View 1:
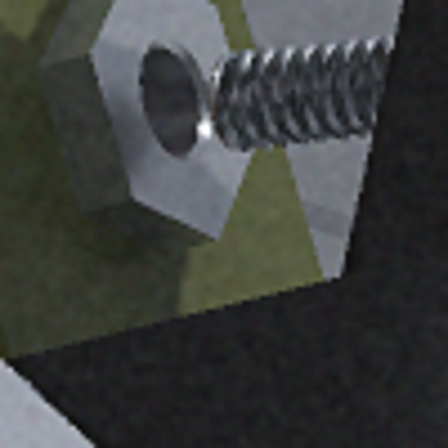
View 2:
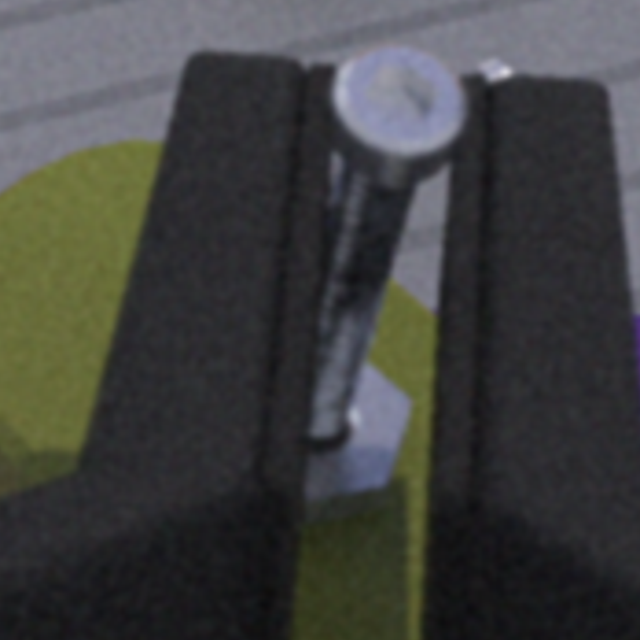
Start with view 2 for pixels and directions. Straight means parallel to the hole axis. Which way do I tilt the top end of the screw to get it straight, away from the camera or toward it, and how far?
Away from the camera, 5 degrees

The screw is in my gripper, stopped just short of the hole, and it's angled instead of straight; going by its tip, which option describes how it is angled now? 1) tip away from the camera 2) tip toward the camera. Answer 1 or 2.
1

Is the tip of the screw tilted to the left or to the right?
The tip is tilted to the left.

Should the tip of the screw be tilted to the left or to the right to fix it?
The tip should be tilted to the right.

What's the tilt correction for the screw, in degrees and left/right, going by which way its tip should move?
6° right

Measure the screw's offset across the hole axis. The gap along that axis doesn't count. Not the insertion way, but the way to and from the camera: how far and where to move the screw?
1 mm farther from the camera

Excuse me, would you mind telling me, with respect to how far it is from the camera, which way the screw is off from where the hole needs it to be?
Too near the camera
